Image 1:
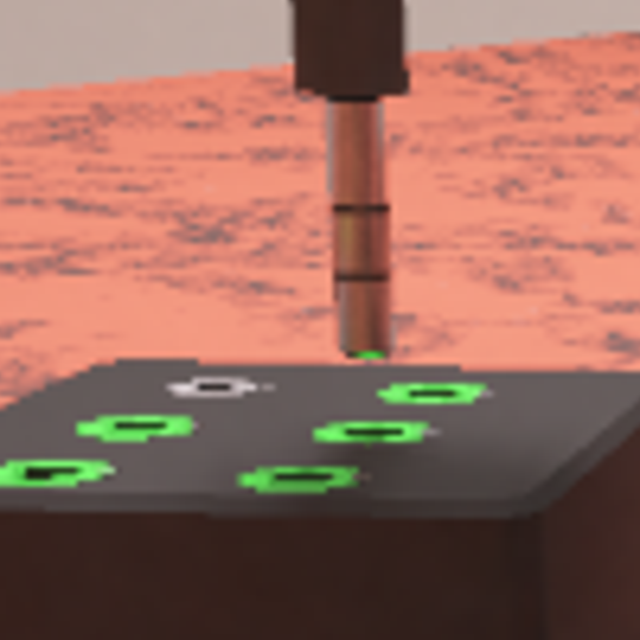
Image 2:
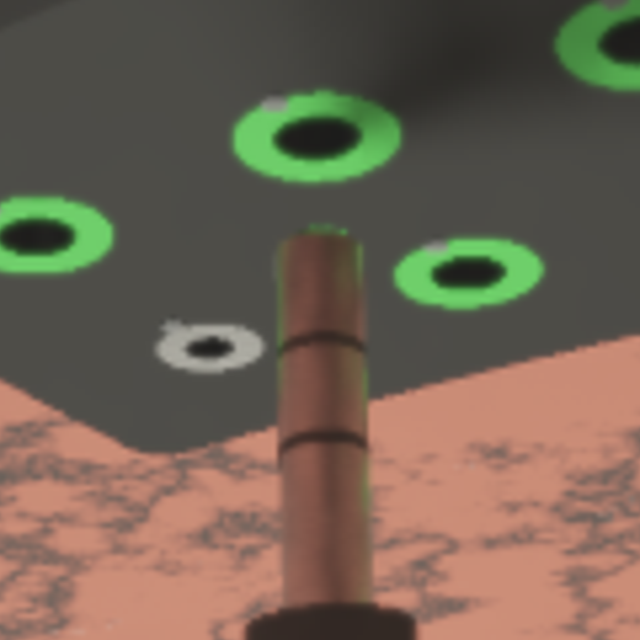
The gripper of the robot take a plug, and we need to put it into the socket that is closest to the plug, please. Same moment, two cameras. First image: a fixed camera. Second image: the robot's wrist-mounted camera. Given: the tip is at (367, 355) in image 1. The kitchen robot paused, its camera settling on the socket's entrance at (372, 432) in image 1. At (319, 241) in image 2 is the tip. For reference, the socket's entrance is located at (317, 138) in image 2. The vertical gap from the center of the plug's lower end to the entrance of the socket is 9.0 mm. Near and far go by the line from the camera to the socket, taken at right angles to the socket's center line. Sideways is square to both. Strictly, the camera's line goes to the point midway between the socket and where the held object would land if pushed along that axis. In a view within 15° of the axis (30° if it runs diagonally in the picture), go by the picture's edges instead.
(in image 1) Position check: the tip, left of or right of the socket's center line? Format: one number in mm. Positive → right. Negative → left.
-0.1
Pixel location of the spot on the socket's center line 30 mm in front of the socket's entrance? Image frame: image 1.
(357, 171)
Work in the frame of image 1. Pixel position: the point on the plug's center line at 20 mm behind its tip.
(357, 180)
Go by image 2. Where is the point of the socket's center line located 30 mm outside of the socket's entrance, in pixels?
(324, 506)
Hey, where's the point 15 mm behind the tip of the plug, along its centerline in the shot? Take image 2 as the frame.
(323, 427)
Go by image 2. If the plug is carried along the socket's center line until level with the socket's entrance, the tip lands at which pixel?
(318, 138)
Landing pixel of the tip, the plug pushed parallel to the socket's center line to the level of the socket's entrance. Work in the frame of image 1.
(371, 433)
